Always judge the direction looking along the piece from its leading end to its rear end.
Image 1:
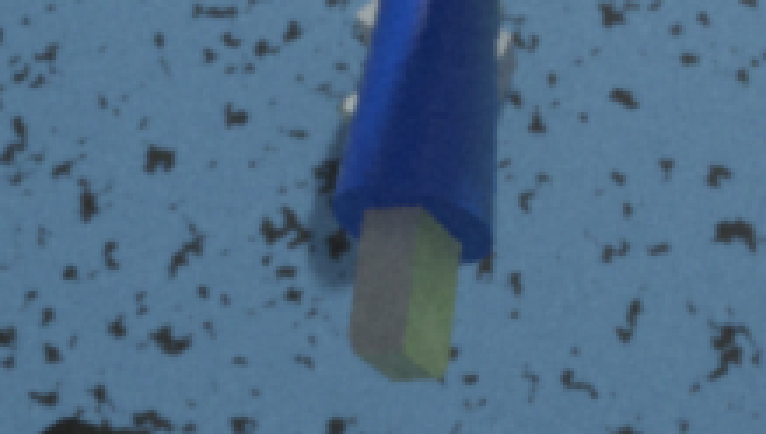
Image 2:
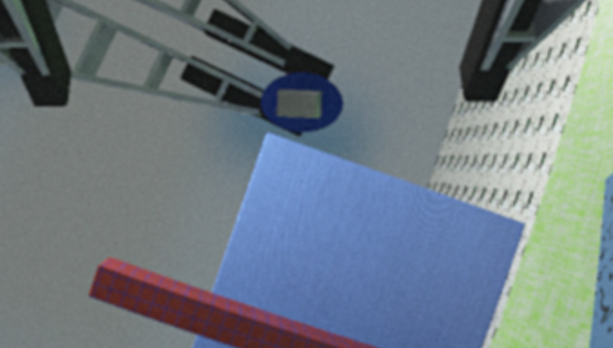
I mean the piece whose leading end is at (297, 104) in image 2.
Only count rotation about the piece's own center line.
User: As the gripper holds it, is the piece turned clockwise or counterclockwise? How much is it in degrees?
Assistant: 22.9° counterclockwise
